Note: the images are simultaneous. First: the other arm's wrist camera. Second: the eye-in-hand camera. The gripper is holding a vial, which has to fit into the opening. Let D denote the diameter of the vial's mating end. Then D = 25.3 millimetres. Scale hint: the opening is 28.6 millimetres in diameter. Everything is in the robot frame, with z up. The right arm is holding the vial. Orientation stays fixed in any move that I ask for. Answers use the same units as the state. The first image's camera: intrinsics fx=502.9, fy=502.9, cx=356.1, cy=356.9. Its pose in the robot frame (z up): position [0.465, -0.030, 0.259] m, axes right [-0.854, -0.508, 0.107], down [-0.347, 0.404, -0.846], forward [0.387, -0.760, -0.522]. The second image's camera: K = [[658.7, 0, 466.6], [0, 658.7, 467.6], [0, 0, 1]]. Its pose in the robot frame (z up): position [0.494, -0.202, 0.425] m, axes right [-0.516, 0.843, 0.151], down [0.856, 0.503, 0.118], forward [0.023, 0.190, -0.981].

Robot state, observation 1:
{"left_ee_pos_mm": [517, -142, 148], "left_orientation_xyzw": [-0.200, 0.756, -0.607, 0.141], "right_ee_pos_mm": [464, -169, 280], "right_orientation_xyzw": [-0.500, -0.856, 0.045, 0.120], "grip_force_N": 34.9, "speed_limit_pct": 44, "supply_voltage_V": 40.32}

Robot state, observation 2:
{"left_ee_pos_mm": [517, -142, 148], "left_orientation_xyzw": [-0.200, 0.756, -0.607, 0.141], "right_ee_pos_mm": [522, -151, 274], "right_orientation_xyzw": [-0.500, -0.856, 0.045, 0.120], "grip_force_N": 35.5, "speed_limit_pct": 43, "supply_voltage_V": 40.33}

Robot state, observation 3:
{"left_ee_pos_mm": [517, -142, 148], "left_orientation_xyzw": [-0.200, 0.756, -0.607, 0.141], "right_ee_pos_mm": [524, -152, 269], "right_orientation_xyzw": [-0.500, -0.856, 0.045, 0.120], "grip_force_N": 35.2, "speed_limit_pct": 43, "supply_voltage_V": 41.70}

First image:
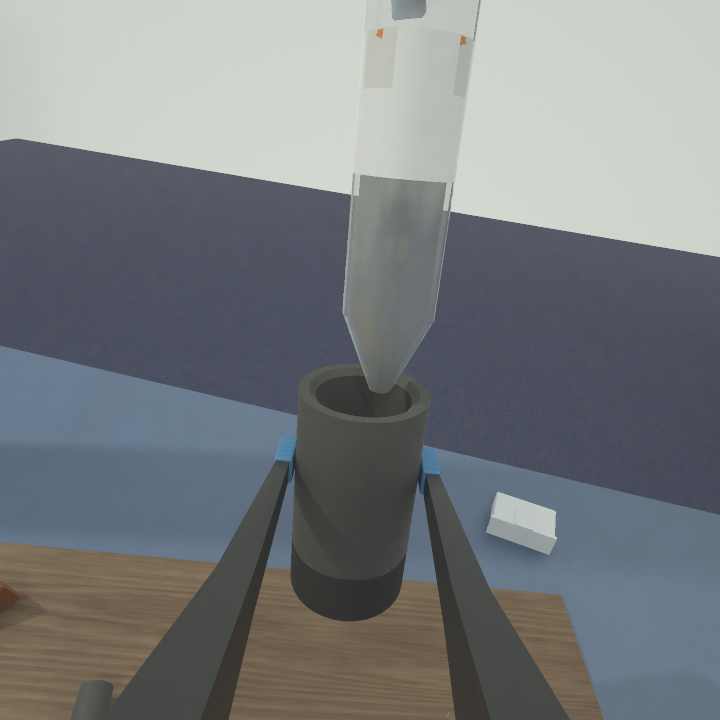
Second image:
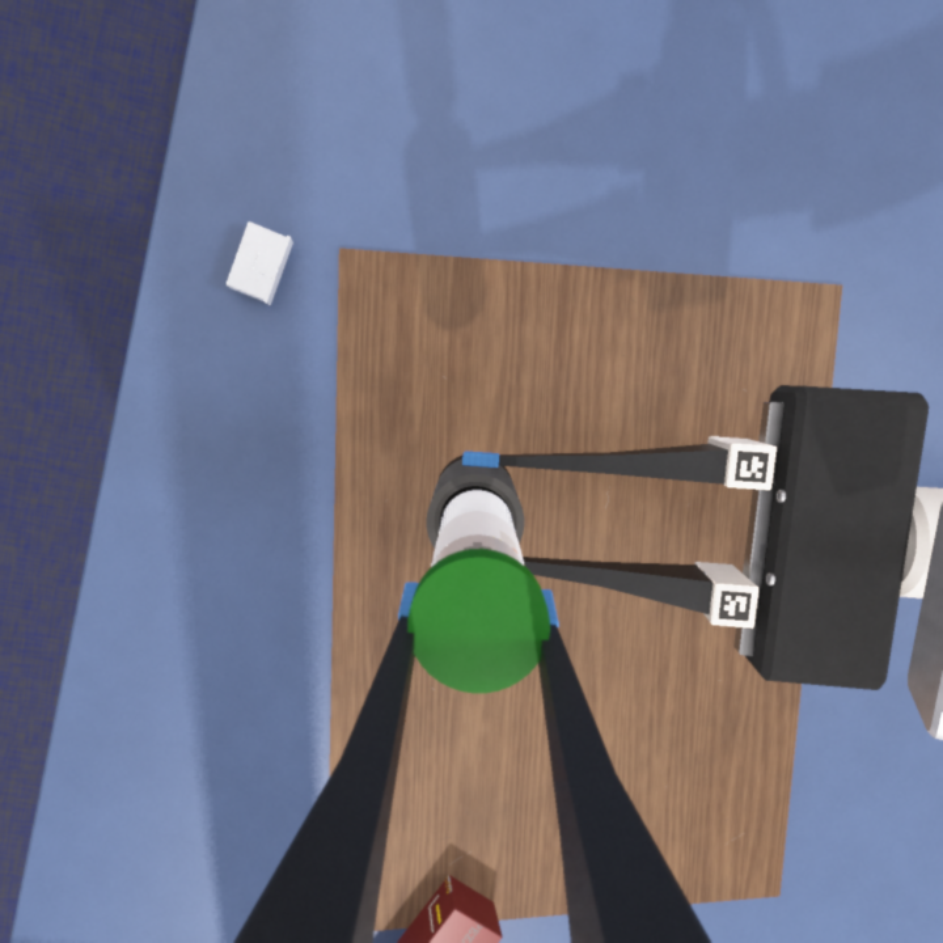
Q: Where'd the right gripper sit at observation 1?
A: [464, -169, 280]

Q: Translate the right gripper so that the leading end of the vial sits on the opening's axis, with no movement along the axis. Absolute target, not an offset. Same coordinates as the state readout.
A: [528, -150, 269]
